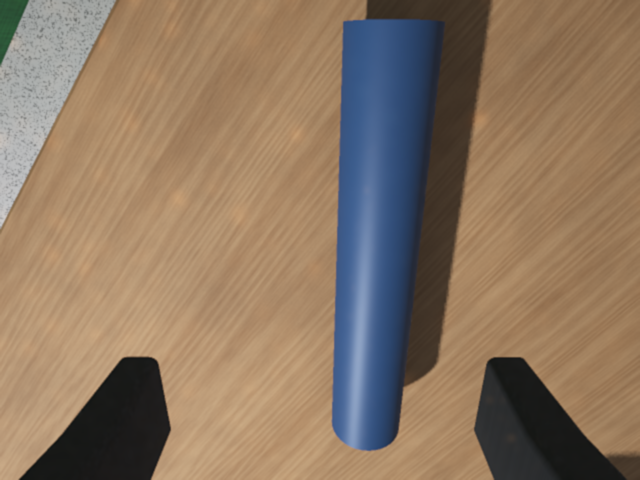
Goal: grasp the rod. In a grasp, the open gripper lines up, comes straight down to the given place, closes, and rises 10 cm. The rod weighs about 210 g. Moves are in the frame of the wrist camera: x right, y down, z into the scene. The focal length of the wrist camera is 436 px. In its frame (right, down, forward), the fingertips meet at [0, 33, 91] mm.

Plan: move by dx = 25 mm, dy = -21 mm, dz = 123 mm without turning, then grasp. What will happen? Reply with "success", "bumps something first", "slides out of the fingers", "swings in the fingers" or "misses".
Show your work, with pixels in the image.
Open fingertips: [305, 264] and [439, 264]
Their height above the table: 12 mm
Way in: clear.
The fingers overlap it by 26 mm from their tips.
Width at the pads: 37 mm
Once gripped, the pads press on it head-on.
Weight: about 210 g
Center of mass: [376, 262], 4 mm horizontally from the middle of where it's gripped
The pads can hold that.
Answer: success
